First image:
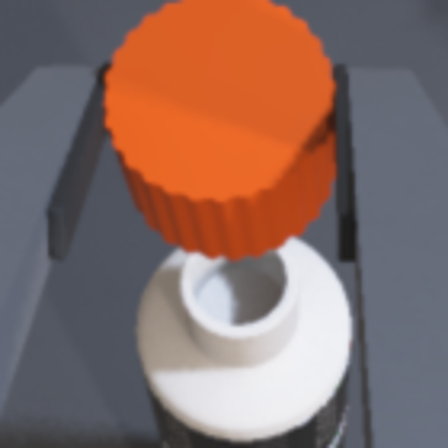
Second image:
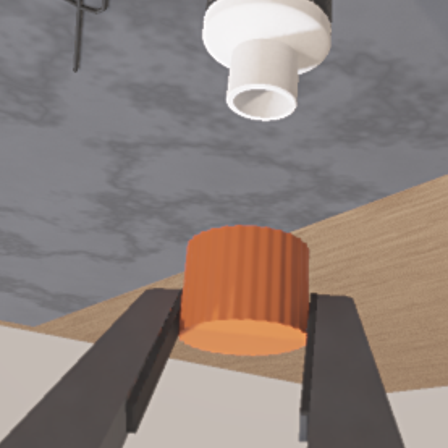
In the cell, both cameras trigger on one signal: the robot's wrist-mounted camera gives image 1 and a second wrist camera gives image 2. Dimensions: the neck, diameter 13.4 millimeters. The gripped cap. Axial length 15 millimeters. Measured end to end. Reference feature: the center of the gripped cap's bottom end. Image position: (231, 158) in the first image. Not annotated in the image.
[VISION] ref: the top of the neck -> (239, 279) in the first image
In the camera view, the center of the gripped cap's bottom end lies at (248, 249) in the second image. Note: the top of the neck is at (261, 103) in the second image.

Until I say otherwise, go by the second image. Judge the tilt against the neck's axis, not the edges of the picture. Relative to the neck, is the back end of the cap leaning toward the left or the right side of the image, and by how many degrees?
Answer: Toward the right side, 2 degrees
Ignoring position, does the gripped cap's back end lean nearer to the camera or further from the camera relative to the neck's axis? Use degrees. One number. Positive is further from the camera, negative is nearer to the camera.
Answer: -3
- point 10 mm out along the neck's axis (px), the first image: (235, 243)
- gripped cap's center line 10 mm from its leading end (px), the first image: (222, 116)
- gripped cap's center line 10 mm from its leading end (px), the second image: (245, 306)
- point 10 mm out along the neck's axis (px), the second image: (257, 150)
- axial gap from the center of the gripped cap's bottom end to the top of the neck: 28.8 mm
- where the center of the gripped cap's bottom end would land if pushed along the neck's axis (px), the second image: (260, 106)
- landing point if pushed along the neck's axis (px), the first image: (241, 272)
